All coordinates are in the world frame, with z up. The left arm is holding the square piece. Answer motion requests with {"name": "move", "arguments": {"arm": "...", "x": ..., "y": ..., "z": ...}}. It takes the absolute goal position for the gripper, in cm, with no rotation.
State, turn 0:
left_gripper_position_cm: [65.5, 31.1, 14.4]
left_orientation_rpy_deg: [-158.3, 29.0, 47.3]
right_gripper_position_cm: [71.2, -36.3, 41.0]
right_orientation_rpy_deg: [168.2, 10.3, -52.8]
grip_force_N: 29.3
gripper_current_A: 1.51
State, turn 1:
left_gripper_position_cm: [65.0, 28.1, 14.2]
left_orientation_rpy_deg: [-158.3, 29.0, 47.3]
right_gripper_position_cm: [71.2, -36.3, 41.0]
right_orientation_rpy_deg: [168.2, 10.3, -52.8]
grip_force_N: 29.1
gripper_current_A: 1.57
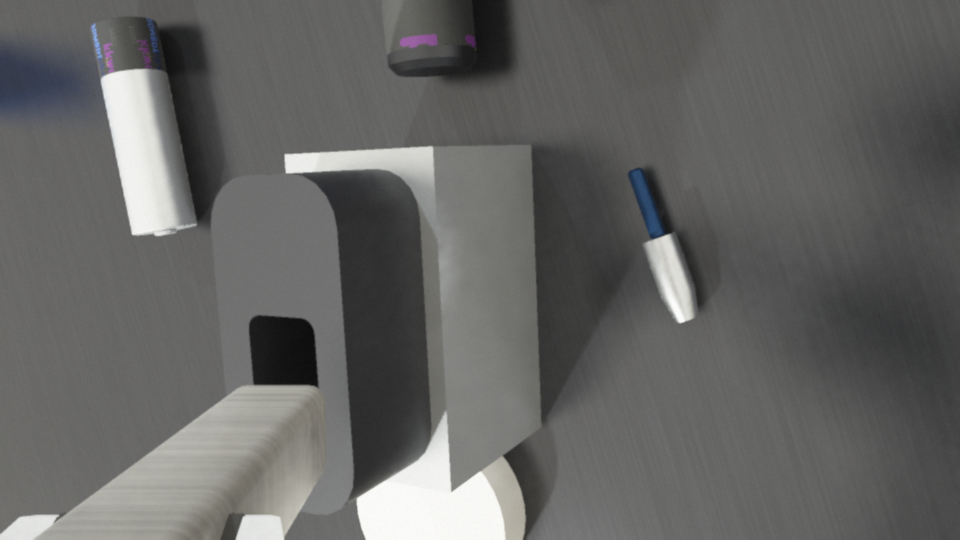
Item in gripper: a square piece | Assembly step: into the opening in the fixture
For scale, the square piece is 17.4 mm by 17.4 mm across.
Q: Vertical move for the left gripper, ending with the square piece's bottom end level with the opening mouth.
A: {"name": "move", "arguments": {"arm": "left", "x": 65.0, "y": 28.1, "z": 12.8}}
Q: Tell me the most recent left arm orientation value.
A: [-158.3, 29.0, 47.3]
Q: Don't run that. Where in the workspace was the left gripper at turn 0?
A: [65.5, 31.1, 14.4]
